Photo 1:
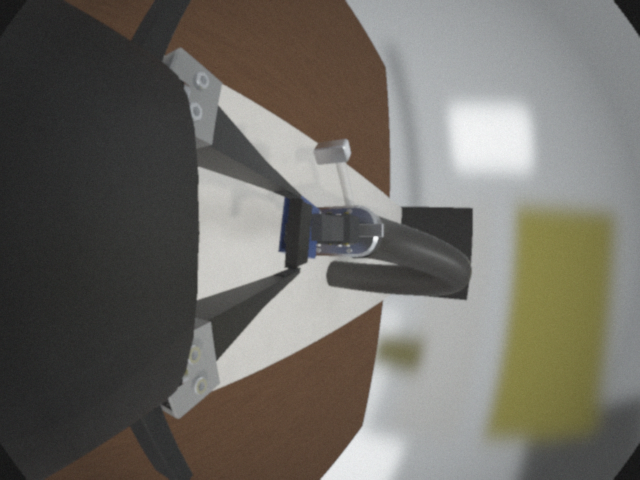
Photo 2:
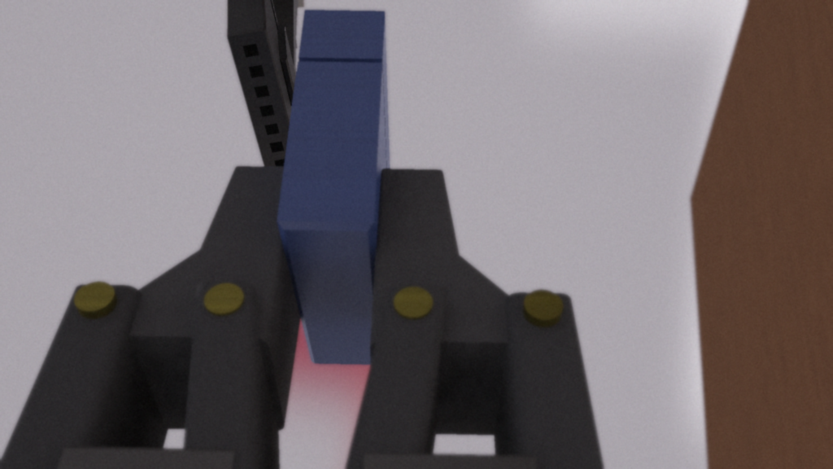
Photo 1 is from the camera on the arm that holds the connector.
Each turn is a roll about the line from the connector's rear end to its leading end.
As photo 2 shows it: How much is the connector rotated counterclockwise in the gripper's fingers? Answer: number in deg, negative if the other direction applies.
5
